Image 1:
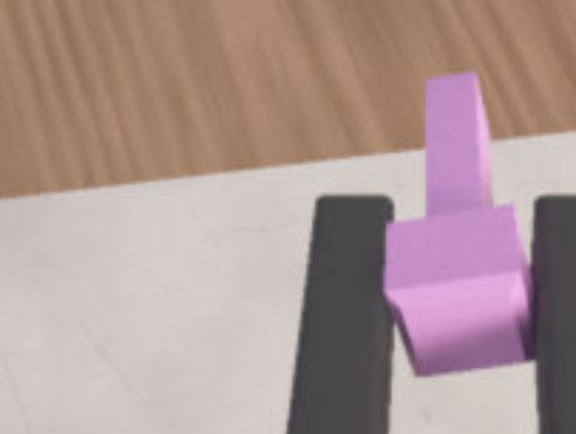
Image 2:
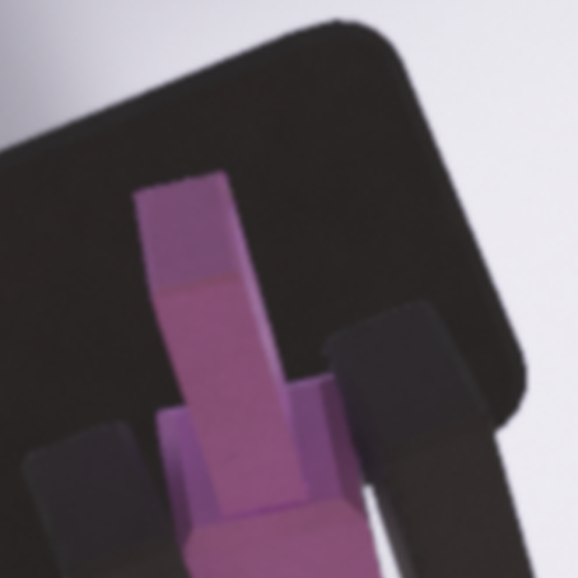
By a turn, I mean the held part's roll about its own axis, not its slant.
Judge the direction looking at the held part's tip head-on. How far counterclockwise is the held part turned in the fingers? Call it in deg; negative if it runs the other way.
-11.0
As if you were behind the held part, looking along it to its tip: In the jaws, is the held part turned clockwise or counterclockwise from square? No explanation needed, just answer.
counterclockwise
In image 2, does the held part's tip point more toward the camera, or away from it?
toward
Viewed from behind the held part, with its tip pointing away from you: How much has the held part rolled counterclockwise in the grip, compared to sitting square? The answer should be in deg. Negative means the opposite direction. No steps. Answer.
11.0
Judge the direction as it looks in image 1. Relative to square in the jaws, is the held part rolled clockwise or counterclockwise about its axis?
counterclockwise
